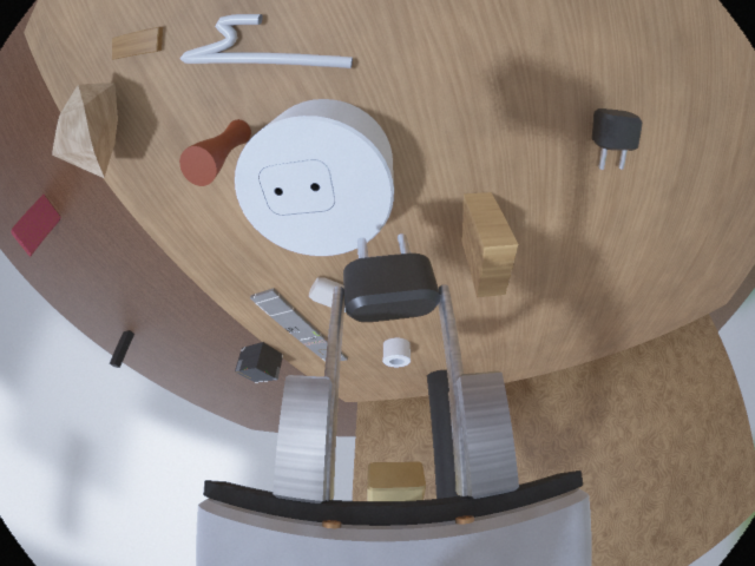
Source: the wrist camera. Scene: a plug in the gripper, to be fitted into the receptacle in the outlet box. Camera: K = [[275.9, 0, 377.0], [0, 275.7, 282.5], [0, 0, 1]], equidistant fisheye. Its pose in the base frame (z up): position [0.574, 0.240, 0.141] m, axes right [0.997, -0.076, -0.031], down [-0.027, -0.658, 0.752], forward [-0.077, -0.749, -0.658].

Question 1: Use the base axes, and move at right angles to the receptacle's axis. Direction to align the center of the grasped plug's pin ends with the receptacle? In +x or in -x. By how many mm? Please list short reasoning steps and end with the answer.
Move right ≈ -45.1 mm, along [0.93, -0.36, 0.00]
Move away from the camera ≈ -7.0 mm, along [-0.36, -0.93, 0.00]
x: -45.1 × 0.93 + -7.0 × -0.36 = -39.4 mm
Final answer: 39.4 mm -x

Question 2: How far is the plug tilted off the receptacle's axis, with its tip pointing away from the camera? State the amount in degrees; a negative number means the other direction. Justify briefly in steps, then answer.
Tip at [381, 238]
30 mm back along its center line: [391, 290]
If it were straight, that would be at [380, 286]
The difference has a component of 2.3 px away from the camera
At about 1.72 px/mm, that's 2.3 / 1.72 = 1.3 mm
Its back end leans asin(1.3 / 30) = 2° that way, so its tip points towards the camera
Final answer: -2

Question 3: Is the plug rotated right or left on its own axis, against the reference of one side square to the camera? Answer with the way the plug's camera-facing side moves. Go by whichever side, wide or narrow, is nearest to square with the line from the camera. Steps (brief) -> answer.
Across its tip, its midline runs from [357, 240] to [406, 235]
Square to the camera, that would run from [357, 242] to [406, 233]
So it's rolled about 7° right
Final answer: Right

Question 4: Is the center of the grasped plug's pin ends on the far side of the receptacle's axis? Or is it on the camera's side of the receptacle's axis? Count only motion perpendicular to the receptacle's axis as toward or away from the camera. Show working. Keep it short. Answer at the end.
Tip at [381, 238], receptacle at [296, 189]
Gap along the axis ≈ 13.2 mm
Pushed straight in, it lands at [382, 221]
Its miss has a component of 11.8 px away from the camera
Scale that way ≈ 1.69 px/mm
Offset = 11.8 / 1.69 = 7.0 mm
Final answer: Far side

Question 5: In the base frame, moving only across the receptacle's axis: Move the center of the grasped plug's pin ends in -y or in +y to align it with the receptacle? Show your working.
Move right ≈ -45.1 mm, along [0.93, -0.36, 0.00]
Move away from the camera ≈ -7.0 mm, along [-0.36, -0.93, 0.00]
y: -45.1 × -0.36 + -7.0 × -0.93 = 22.7 mm
Final answer: +y

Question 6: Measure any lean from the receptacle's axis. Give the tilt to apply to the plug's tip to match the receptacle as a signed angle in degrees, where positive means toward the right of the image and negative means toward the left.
+9°

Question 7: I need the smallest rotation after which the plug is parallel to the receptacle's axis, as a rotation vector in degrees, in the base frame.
[-6, -8, 0]

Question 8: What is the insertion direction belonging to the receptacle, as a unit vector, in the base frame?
[0.00, 0.00, -1.00]

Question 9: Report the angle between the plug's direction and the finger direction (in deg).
7

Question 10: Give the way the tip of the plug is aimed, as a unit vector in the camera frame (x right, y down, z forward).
[-0.11, -0.80, 0.58]

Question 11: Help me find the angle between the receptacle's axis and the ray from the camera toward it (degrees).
34
